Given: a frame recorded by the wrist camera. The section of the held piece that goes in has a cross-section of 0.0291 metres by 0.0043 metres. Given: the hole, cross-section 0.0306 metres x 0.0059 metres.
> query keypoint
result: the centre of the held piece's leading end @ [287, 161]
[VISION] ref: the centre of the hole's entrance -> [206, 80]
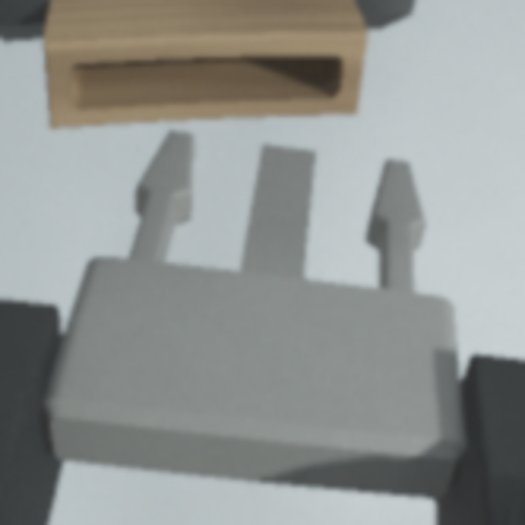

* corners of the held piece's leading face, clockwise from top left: [167, 129], [411, 161], [404, 193], [165, 163]
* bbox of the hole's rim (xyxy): [66, 54, 345, 111]
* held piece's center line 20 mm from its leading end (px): [270, 284]
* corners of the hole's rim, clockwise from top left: [66, 64], [345, 54], [339, 99], [69, 111]
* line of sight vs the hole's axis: 29°
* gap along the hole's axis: 9 mm
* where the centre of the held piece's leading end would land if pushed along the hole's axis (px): [276, 116]

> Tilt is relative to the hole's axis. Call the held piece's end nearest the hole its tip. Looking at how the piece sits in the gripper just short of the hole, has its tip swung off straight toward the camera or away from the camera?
Its tip has swung 2° away from the camera.

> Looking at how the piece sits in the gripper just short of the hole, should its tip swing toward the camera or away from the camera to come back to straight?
Its tip should swing 2° toward the camera.

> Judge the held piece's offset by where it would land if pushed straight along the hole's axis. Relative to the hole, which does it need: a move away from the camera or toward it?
toward

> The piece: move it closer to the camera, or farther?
Closer

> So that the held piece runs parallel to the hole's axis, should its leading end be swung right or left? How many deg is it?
12° left

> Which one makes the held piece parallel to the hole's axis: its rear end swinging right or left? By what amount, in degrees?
12° right

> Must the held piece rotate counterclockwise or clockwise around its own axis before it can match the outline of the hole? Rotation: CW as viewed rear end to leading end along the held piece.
counterclockwise

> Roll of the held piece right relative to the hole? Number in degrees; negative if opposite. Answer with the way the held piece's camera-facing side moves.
3
